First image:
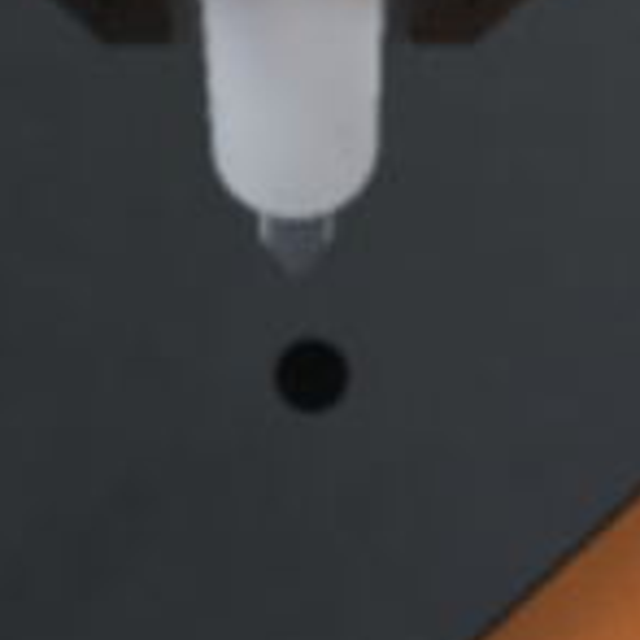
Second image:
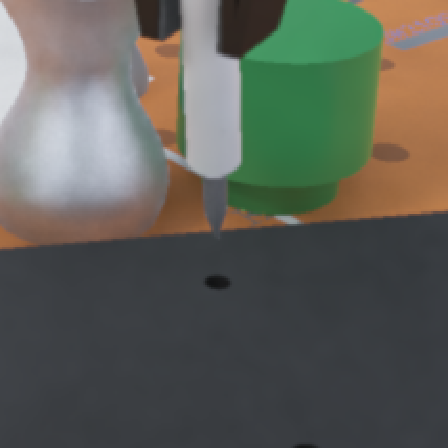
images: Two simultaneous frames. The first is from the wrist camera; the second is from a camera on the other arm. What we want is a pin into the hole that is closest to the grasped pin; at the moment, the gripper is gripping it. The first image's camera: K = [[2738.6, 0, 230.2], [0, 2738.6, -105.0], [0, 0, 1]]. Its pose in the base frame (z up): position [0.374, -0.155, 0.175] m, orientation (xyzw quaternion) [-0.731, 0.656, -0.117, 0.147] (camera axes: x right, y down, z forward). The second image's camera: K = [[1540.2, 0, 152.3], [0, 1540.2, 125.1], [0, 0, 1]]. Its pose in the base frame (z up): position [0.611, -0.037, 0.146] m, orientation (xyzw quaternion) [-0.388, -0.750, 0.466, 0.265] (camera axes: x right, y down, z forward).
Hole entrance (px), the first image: x=311, y=375
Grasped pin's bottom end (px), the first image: x=297, y=273
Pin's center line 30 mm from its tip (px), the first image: x=292, y=15
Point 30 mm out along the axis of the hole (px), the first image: x=315, y=256
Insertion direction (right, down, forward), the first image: [0.02, 0.37, 0.93]
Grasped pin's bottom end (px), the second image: x=216, y=237
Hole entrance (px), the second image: x=217, y=282
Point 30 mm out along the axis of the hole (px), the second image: x=227, y=127
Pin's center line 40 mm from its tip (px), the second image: x=210, y=37
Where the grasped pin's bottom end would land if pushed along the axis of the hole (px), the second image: x=213, y=293
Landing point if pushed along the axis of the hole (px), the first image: x=297, y=316
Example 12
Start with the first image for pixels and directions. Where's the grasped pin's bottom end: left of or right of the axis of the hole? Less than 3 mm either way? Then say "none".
none
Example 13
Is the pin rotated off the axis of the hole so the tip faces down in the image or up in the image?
Down
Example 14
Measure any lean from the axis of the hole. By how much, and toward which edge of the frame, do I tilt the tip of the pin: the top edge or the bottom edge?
11° toward the top edge
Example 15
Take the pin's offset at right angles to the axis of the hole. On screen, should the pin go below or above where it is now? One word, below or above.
below
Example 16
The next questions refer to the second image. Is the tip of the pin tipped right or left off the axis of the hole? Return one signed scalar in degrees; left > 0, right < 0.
-4
